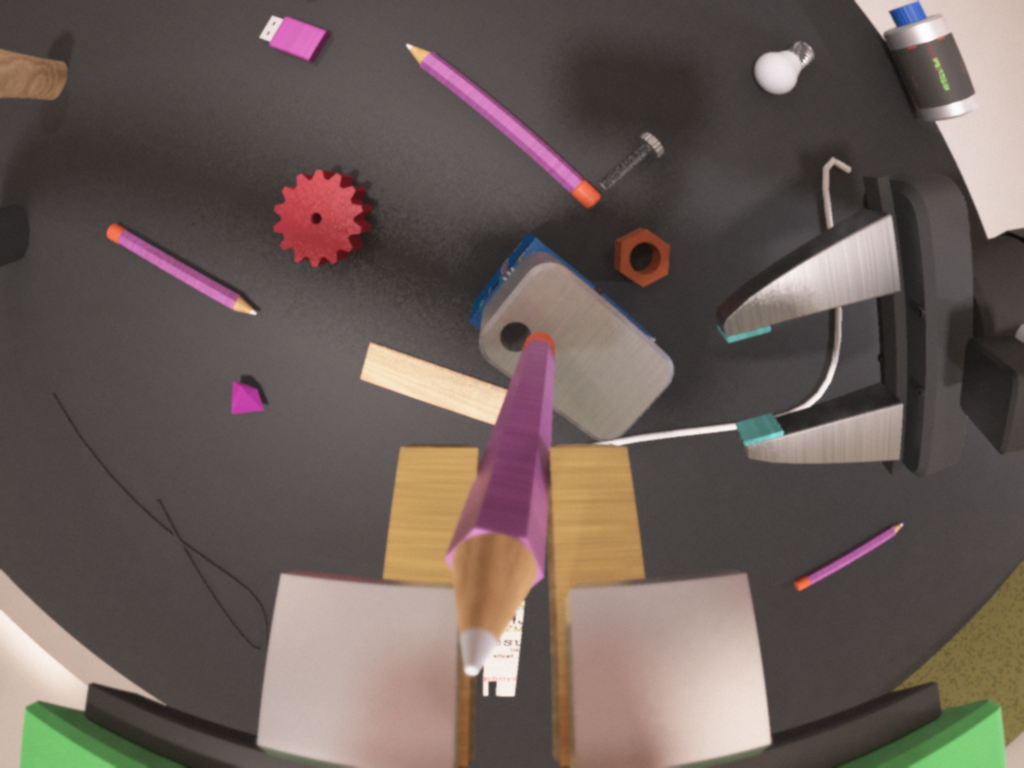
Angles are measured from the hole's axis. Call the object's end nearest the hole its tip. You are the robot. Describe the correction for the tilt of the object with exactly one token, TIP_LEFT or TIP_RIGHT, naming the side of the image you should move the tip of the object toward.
TIP_LEFT
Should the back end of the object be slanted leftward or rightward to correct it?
It should be slanted rightward.
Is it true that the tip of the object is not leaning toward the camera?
Yes
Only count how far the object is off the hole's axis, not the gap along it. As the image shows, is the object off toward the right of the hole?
Yes
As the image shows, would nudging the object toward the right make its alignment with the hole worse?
Yes
